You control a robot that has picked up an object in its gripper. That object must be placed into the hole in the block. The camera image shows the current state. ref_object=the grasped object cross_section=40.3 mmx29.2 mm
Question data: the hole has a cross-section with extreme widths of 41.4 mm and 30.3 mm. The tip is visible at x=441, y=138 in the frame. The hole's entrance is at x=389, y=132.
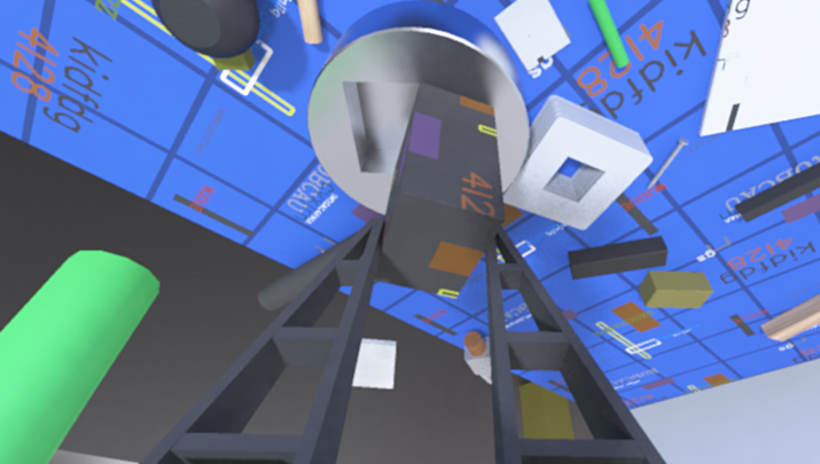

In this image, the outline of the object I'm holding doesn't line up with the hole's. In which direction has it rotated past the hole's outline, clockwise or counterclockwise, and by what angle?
Clockwise, 19°.

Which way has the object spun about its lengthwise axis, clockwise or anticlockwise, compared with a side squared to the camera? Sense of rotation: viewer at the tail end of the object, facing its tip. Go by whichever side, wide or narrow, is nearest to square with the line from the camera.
Clockwise

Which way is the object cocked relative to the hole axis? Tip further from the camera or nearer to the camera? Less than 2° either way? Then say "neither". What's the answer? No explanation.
neither

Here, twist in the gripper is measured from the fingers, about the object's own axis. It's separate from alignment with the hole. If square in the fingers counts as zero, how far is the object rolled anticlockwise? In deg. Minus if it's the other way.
-19

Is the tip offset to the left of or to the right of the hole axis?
Right

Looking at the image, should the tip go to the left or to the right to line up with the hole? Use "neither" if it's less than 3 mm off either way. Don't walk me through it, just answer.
Left

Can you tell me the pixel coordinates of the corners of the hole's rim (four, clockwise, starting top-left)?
x=341, y=81, x=424, y=83, x=429, y=174, x=360, y=172

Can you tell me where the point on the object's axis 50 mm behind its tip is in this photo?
x=434, y=225

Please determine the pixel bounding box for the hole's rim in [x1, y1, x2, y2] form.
[341, 81, 429, 174]

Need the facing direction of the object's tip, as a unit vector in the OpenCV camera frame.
[0.01, -0.73, 0.69]

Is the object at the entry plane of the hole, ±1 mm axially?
Yes

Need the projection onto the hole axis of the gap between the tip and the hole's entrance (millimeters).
0 mm

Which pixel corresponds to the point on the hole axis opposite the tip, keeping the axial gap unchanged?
x=389, y=132

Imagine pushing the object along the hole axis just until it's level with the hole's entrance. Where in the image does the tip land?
x=441, y=137

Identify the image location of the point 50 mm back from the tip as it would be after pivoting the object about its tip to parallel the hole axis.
x=434, y=225

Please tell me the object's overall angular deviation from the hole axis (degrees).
0°
